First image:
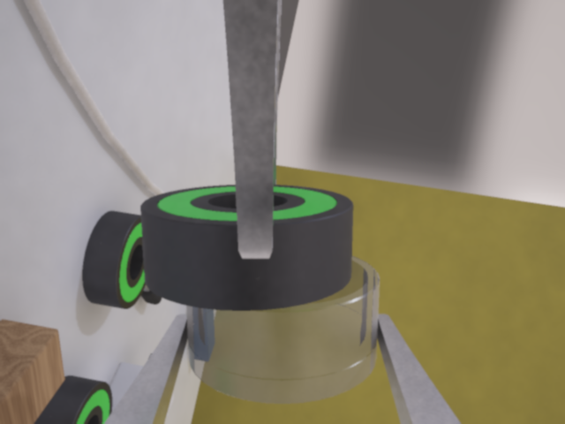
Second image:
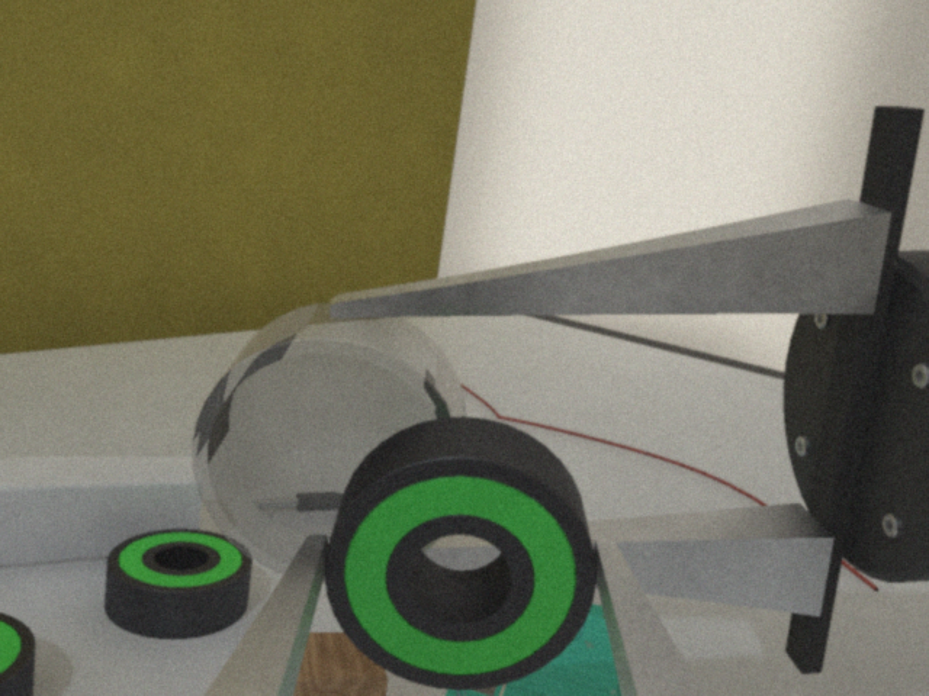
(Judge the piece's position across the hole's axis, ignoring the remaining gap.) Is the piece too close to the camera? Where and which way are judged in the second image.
No.
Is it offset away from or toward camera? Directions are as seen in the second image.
Away
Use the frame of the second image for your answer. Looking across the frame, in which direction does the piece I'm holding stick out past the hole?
To the right.
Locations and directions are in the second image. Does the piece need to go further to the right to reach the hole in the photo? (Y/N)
N
